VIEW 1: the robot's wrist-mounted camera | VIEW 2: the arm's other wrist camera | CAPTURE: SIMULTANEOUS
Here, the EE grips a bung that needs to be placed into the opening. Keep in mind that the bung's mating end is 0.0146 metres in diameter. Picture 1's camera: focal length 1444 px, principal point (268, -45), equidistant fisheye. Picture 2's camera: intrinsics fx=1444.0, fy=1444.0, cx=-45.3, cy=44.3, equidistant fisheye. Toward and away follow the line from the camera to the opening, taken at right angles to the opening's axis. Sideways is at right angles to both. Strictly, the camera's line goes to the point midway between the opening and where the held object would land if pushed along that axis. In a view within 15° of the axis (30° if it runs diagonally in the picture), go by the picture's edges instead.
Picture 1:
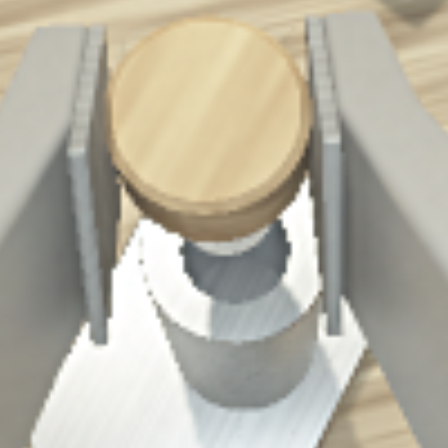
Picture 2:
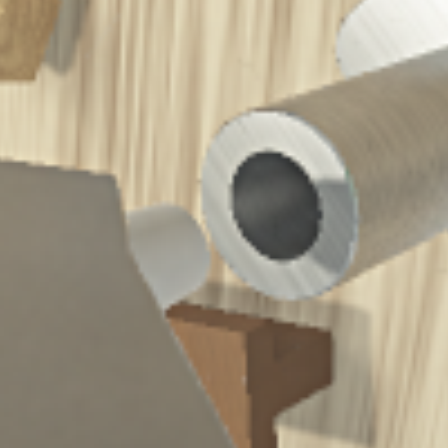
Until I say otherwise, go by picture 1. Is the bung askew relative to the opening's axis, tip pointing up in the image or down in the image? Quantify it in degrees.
0 degrees
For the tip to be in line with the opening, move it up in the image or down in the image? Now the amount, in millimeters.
0.4 mm down
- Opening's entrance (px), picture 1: (235, 249)
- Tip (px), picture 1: (225, 208)
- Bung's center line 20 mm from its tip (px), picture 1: (216, 160)
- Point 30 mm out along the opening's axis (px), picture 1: (229, 188)
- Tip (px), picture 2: (173, 248)
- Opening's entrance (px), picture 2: (274, 206)
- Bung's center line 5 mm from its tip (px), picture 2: (145, 260)
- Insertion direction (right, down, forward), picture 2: [0.75, -0.16, 0.64]
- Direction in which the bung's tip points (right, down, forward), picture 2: [0.76, -0.18, 0.63]
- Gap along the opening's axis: 19.5 mm
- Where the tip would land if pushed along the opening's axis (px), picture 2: (270, 209)
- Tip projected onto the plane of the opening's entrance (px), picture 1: (230, 246)
